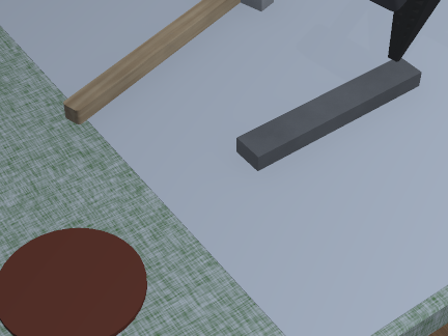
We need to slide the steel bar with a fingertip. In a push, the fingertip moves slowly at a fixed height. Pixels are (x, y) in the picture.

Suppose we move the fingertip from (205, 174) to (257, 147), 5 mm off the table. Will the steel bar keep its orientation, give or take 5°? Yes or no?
Yes
